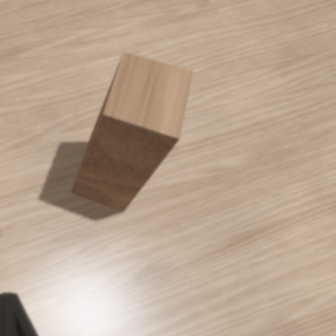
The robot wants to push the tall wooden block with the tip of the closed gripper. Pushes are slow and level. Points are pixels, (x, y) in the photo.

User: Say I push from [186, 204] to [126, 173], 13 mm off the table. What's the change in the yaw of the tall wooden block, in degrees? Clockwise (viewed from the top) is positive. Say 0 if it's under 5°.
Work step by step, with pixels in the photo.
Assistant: In the photo, it goes mostly left.
The center of mass is at [123, 140]. Projected to the push's height, it's at [110, 165].
The push's line passes through the center of mass.
Pushing left, through the center of mass, slides it with almost no turn.
Answer: 0
